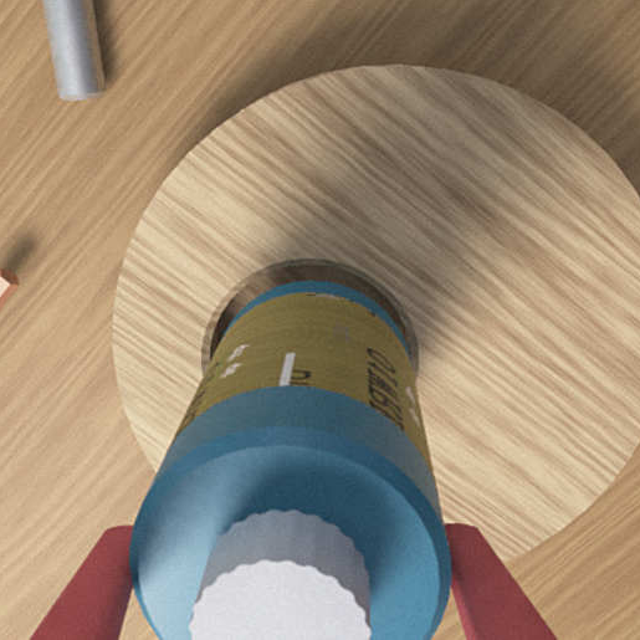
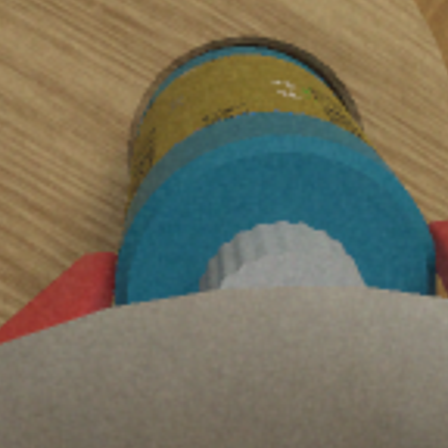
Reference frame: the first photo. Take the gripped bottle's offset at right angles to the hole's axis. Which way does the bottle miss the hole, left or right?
right
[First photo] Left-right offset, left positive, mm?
-1 mm
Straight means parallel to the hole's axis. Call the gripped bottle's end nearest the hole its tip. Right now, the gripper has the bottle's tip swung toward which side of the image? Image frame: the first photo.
Right
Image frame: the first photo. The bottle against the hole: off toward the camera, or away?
away
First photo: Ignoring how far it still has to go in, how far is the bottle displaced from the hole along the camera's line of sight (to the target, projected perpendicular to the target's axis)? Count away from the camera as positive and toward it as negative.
+2 mm
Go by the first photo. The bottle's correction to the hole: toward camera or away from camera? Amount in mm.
Toward camera, 2 mm.
